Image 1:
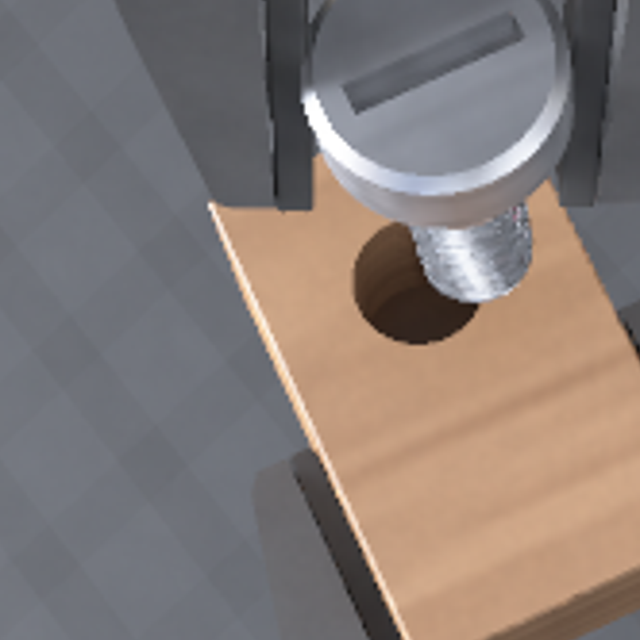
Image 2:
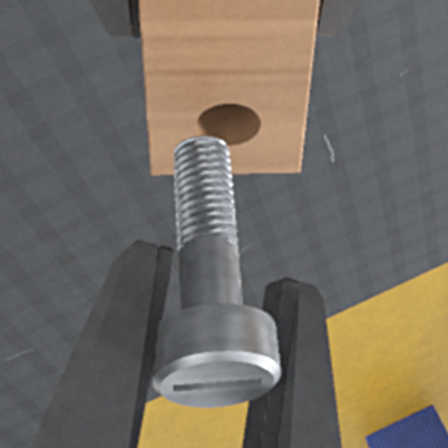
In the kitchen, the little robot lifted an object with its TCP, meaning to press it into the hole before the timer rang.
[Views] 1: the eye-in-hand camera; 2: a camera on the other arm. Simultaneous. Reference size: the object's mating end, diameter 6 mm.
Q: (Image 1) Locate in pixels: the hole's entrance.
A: (418, 280)

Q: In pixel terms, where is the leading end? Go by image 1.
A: (477, 250)

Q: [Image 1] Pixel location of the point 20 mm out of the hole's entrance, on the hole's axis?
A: (406, 165)

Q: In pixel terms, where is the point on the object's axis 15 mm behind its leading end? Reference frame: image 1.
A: (454, 150)

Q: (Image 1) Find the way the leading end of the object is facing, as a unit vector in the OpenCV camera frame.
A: [0.06, 0.31, 0.95]

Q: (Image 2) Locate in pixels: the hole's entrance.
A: (228, 125)

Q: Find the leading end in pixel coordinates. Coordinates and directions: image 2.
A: (201, 150)

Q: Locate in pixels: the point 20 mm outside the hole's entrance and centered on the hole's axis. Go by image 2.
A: (235, 284)

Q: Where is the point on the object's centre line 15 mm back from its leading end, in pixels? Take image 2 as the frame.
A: (209, 278)

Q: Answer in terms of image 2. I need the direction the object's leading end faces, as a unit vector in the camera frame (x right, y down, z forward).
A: [-0.09, -0.76, 0.64]

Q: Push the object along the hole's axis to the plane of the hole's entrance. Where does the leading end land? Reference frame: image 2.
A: (200, 119)

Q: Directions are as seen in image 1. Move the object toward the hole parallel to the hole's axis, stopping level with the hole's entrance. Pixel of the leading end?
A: (477, 273)

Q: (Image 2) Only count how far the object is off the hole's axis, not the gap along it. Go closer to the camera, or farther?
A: Farther.

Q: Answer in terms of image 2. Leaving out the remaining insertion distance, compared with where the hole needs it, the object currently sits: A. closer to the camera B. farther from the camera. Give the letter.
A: A

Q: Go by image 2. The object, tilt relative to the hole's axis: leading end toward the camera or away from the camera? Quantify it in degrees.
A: 4° toward

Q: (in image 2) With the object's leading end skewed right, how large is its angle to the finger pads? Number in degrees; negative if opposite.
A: -6

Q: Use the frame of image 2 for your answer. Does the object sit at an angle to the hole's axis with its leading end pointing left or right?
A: Left

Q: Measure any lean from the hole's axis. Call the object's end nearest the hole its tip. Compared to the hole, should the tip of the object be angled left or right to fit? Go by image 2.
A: Right.

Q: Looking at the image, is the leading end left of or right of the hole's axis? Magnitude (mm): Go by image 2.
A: 3.0 mm left

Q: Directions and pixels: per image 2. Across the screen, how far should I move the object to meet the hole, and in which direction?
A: 3.0 mm to the right

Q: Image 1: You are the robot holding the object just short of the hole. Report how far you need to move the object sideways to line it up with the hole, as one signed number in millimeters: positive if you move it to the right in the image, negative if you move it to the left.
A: -3.2 mm

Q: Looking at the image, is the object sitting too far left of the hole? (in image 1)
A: No

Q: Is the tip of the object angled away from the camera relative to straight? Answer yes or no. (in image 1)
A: no
